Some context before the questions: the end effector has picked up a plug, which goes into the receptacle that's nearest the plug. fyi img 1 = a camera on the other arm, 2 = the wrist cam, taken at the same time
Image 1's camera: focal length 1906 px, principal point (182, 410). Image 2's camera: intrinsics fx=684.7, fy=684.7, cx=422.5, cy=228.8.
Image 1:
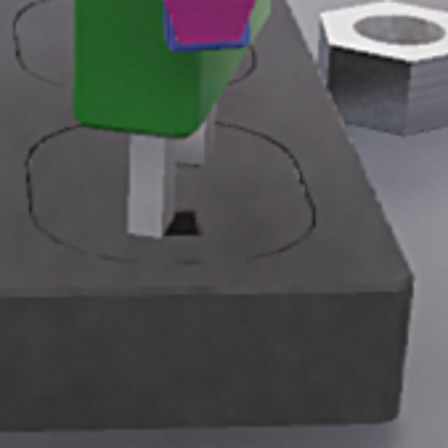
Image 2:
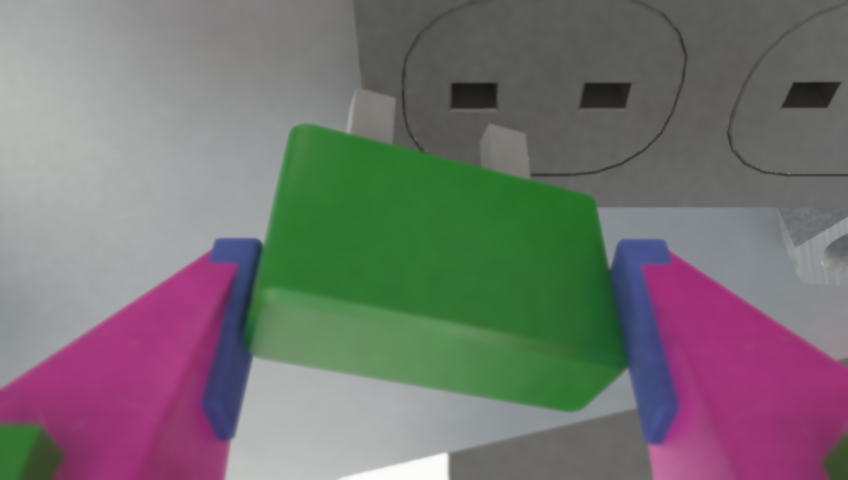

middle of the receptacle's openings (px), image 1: (167, 185)
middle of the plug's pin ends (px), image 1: (172, 191)
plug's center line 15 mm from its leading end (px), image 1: (177, 76)
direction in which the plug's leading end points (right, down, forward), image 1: [-0.04, 0.86, 0.51]
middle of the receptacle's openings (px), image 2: (539, 97)
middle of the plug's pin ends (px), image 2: (439, 118)
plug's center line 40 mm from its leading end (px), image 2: (438, 331)
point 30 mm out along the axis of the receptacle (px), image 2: (560, 233)
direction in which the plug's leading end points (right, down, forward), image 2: [0.02, -0.76, 0.65]
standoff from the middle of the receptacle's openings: 6.8 mm
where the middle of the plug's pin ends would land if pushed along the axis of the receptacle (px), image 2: (439, 91)
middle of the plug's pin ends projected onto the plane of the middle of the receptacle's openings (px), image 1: (171, 241)
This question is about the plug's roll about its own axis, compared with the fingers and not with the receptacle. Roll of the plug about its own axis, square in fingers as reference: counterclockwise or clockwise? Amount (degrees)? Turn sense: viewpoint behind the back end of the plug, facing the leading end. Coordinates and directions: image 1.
clockwise, 19°
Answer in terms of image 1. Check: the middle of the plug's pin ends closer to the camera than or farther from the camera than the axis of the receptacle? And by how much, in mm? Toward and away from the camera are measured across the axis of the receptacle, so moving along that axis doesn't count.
closer, 17.0 mm
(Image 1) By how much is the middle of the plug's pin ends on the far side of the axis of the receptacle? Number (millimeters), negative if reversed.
-17.0
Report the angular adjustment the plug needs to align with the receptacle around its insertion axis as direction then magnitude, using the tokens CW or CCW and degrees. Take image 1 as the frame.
CCW 19
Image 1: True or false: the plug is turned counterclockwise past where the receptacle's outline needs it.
False
